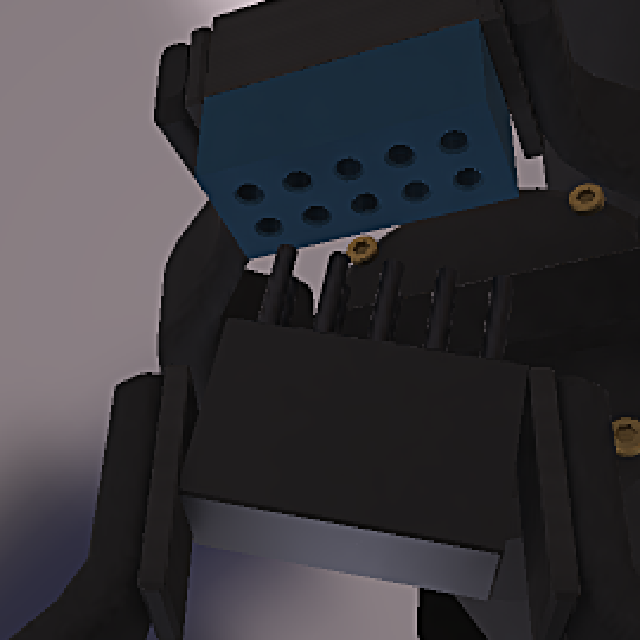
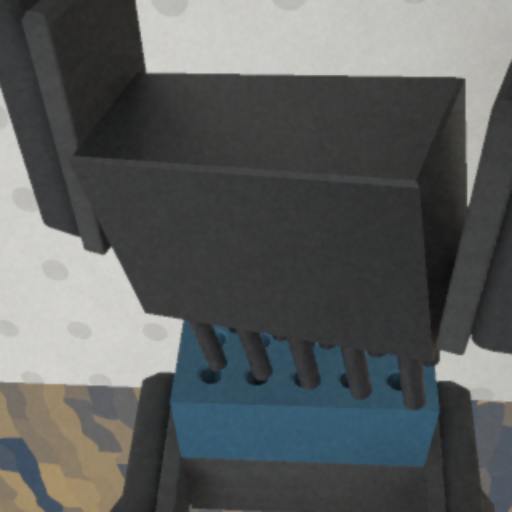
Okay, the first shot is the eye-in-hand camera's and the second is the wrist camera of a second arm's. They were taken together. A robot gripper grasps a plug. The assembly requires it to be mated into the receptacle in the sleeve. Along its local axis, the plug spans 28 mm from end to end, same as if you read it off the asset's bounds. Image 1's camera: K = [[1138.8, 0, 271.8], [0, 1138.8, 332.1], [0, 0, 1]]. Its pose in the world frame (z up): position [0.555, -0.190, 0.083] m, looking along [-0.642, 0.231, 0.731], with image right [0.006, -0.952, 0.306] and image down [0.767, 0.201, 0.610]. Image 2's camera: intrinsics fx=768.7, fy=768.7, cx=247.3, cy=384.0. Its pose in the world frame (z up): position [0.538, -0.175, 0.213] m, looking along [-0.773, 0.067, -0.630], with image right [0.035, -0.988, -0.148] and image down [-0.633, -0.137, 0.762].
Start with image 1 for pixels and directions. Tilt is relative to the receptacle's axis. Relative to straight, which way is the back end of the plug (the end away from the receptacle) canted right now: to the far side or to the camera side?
Far side

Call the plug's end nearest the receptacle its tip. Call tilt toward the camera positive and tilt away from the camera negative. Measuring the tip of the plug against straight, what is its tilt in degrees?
+4°

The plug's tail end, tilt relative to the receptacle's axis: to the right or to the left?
Left

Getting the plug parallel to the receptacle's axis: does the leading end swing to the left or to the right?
Left

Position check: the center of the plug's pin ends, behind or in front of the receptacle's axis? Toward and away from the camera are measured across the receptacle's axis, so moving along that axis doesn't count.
Behind

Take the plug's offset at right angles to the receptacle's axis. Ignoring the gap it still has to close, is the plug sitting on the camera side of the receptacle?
No

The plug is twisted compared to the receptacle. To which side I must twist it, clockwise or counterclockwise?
Counterclockwise

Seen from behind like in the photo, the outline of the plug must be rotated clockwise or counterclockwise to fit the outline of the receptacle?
counterclockwise
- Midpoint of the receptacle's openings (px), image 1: [357, 187]
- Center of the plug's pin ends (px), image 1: [393, 281]
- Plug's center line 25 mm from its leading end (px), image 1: [342, 520]
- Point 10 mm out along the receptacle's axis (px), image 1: [357, 268]
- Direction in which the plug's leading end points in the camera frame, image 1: [0.22, -0.83, 0.51]
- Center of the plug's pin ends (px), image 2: [319, 361]
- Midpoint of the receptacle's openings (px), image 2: [304, 358]
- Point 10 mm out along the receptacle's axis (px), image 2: [306, 295]
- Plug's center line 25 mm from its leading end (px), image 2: [263, 148]
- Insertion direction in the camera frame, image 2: [0.04, 0.60, 0.80]
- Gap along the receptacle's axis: 7.2 mm
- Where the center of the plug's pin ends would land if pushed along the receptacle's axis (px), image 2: [317, 404]
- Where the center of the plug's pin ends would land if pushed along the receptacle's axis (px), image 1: [391, 224]
